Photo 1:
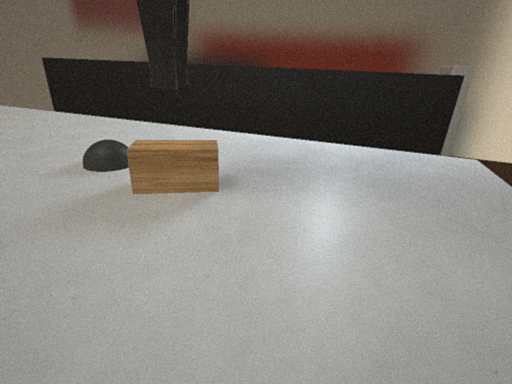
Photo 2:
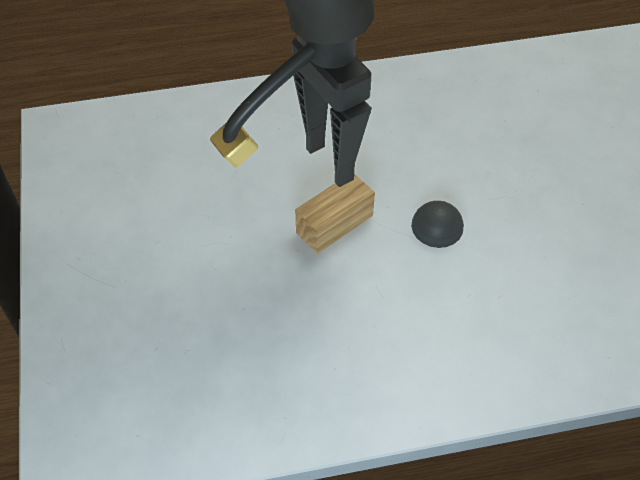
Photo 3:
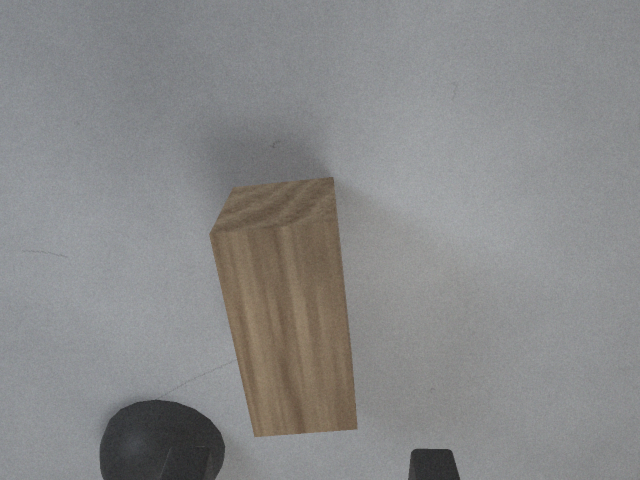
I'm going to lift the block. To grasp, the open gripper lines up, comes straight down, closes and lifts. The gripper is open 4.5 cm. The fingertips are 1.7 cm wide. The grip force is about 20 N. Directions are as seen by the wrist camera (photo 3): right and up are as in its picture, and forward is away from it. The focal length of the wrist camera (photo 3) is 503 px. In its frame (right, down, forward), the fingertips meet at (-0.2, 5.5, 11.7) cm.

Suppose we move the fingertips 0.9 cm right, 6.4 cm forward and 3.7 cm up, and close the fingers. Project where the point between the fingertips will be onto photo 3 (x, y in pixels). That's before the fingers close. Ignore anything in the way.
(338, 291)

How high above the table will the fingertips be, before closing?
2.6 cm

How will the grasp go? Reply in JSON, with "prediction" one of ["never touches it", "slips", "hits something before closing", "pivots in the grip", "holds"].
{"prediction": "hits something before closing"}
